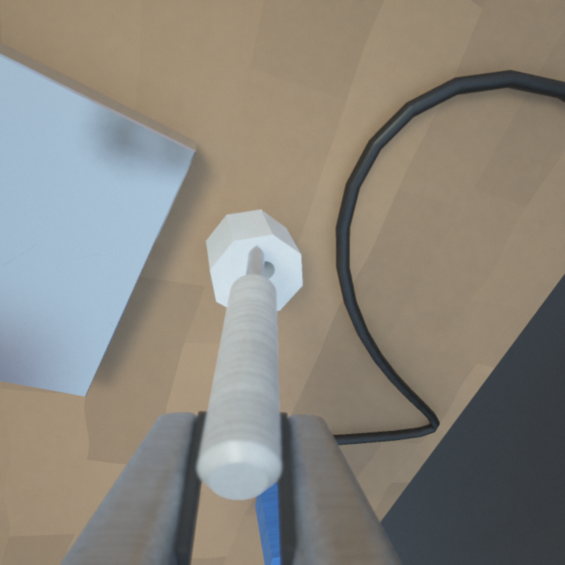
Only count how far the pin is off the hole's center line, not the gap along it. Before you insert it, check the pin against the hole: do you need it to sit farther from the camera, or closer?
Farther

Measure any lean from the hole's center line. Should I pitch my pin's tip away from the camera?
No.

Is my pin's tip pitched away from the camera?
Yes.

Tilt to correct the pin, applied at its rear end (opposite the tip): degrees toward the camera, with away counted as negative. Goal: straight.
-7°

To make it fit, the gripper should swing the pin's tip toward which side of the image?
Left

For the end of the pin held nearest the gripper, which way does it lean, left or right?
left

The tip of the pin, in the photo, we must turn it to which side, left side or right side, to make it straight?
left
